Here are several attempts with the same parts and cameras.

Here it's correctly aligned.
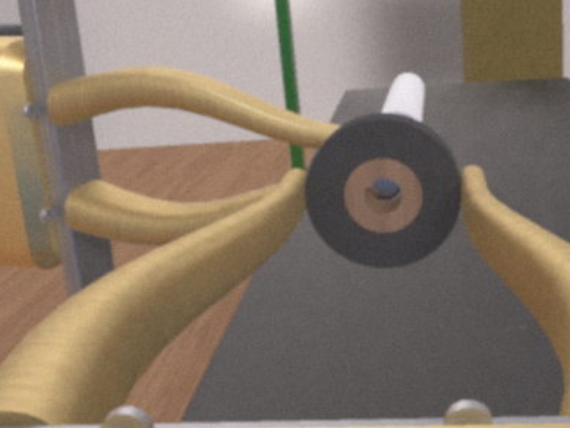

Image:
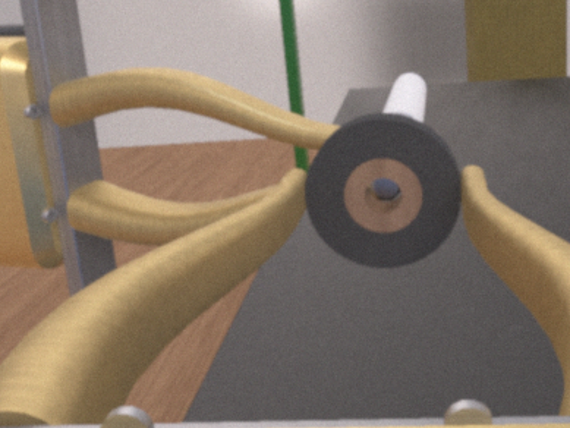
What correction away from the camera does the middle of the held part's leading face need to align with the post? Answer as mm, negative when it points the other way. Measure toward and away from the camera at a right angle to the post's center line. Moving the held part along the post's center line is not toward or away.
0.4
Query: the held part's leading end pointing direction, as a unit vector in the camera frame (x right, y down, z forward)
[-0.01, -0.24, 0.97]

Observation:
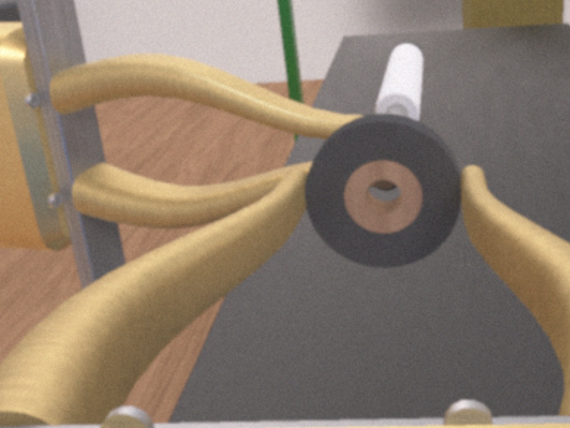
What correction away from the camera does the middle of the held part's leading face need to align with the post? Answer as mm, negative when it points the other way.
0.1
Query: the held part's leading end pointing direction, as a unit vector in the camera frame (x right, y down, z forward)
[-0.01, -0.29, 0.96]

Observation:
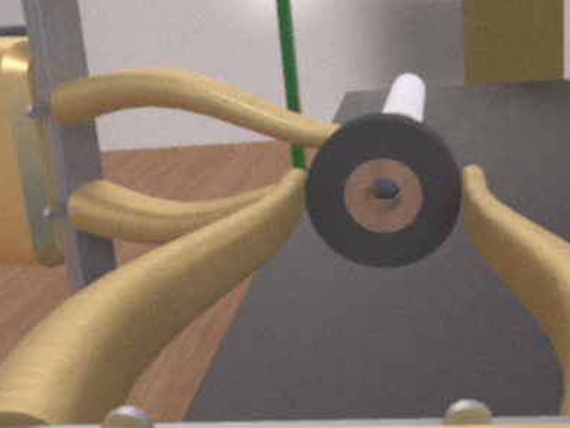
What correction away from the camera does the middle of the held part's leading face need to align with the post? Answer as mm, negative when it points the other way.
0.3
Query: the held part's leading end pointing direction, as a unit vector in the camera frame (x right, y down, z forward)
[-0.01, -0.24, 0.97]

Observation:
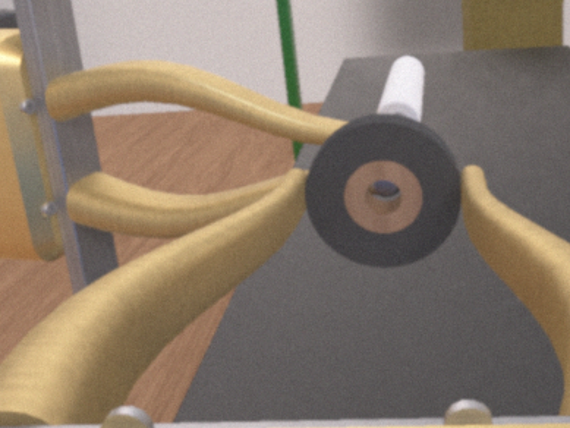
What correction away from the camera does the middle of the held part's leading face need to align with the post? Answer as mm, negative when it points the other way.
0.0
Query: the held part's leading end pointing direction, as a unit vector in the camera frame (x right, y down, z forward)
[-0.01, -0.30, 0.95]

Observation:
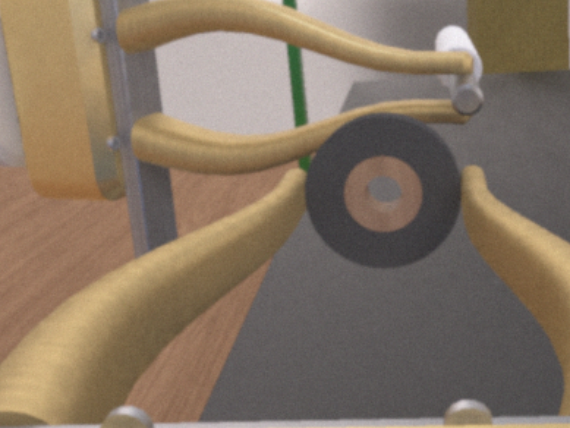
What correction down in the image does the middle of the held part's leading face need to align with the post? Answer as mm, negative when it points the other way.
-23.0
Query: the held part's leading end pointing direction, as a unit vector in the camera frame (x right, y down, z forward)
[-0.01, -0.18, 0.98]

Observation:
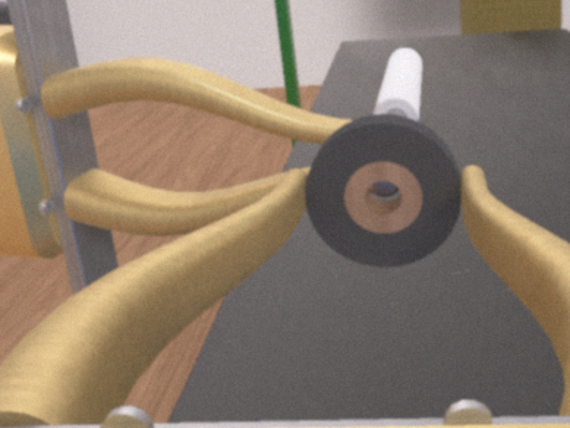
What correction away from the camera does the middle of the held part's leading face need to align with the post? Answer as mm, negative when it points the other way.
0.1
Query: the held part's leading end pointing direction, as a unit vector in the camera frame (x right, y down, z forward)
[-0.01, -0.32, 0.95]

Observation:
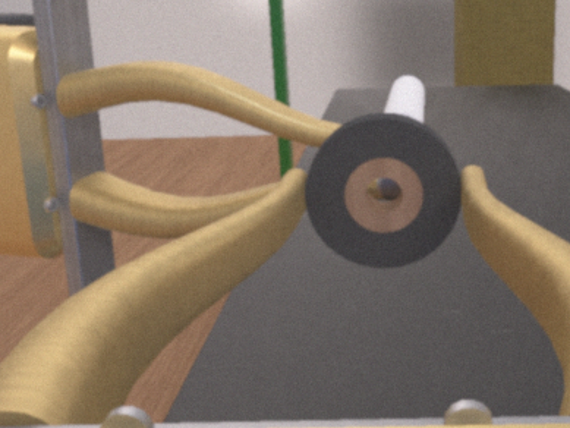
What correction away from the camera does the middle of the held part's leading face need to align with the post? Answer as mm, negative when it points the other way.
1.1
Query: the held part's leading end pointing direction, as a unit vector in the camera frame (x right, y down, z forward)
[-0.06, -0.23, 0.97]
